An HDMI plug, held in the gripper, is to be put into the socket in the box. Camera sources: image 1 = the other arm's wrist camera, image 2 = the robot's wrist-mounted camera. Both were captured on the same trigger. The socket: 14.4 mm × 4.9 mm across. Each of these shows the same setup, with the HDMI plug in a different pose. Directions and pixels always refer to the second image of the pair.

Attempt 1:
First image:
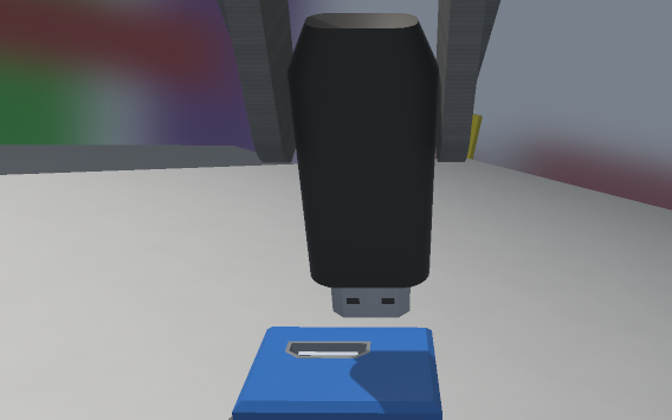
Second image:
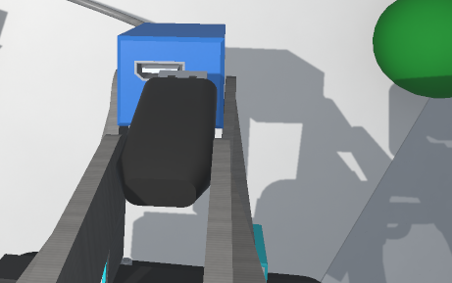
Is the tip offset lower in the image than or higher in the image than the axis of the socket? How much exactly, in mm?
0 mm
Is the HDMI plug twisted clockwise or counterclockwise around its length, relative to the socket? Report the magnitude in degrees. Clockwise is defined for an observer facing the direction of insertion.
0°
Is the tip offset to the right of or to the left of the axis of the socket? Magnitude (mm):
8 mm right
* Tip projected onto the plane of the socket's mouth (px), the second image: (185, 72)

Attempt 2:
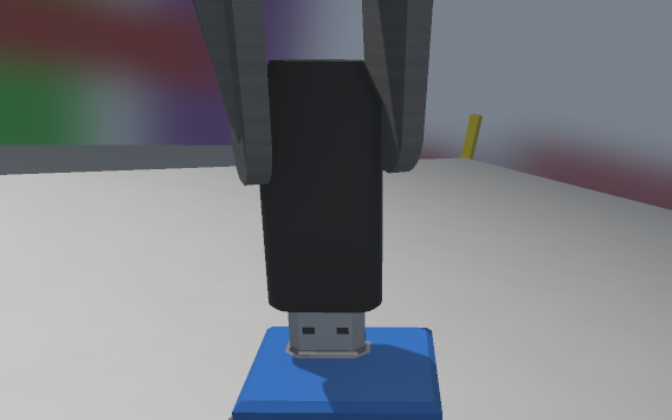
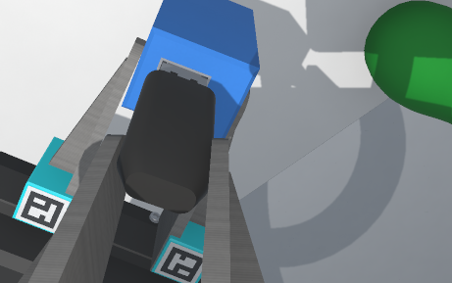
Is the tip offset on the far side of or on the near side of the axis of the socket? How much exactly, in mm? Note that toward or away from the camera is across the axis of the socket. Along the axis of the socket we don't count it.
0 mm
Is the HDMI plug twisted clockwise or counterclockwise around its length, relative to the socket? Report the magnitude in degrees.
0°
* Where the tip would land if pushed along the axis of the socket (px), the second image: (182, 75)

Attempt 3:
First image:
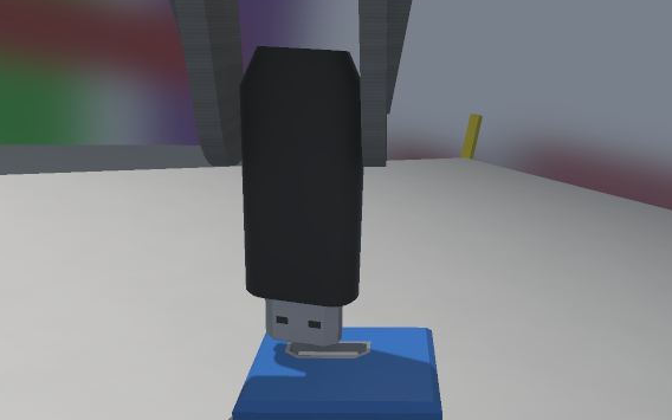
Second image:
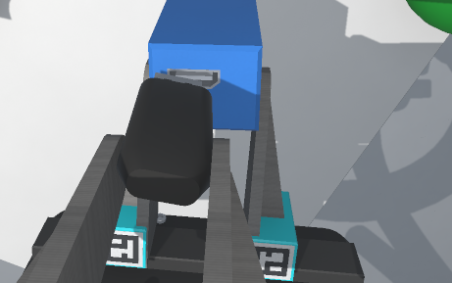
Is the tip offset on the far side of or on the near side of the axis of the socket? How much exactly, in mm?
1 mm to the far side
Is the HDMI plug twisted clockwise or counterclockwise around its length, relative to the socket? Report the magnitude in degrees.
12° clockwise
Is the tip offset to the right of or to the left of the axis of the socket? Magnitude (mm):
5 mm left
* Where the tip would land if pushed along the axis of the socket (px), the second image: (178, 79)

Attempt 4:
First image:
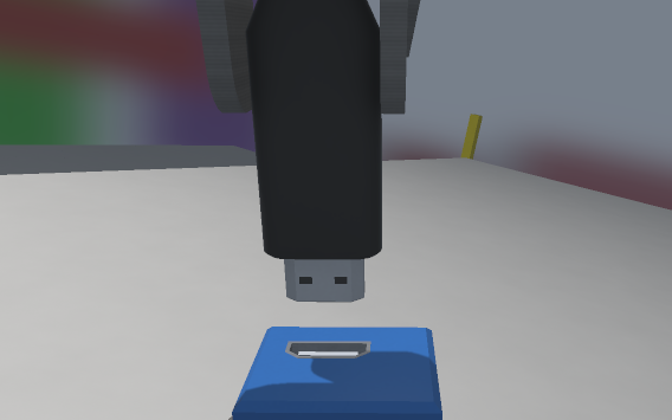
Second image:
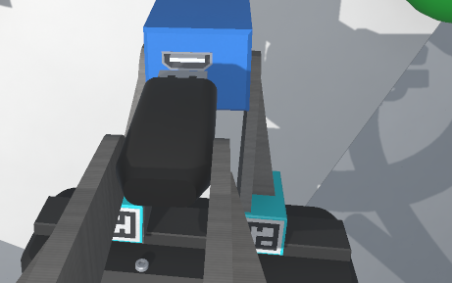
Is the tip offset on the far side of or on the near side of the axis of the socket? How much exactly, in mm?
0 mm
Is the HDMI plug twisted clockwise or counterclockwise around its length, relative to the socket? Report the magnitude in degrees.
0°
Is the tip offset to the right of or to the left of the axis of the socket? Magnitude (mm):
0 mm
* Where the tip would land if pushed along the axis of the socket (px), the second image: (186, 61)

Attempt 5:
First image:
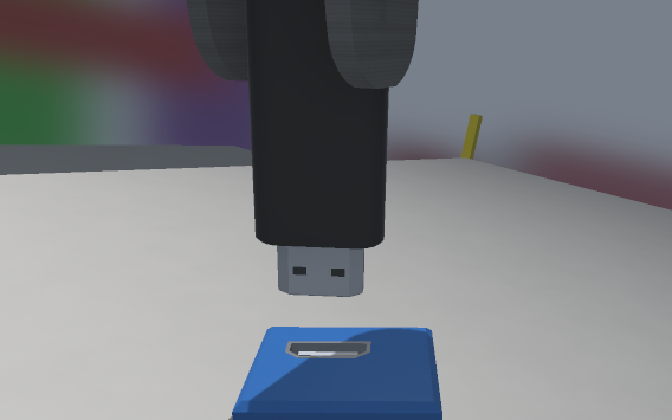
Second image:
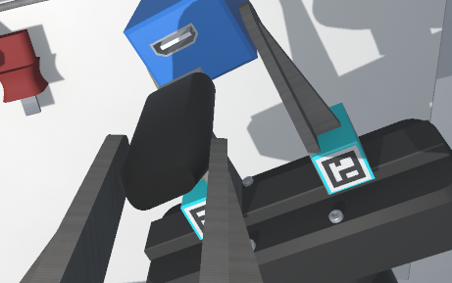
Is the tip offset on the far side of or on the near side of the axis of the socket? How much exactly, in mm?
5 mm to the far side
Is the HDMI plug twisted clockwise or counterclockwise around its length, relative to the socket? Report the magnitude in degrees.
1° clockwise
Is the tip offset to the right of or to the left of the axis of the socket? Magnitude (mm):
5 mm right
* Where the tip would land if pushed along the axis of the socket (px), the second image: (187, 60)
